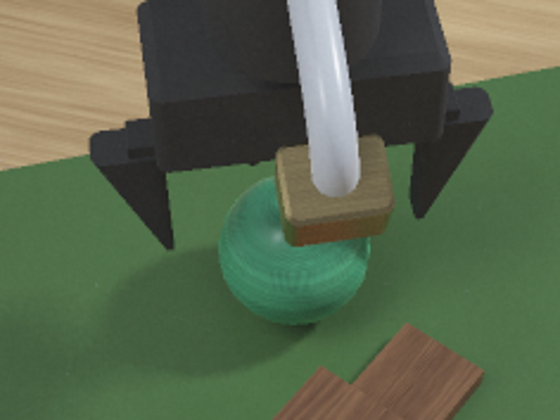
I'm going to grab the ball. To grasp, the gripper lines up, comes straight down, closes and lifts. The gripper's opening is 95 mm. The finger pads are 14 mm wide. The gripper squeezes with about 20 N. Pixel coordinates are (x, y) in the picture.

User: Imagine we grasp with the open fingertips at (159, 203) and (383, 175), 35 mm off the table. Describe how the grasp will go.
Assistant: It slips out as the fingers close.
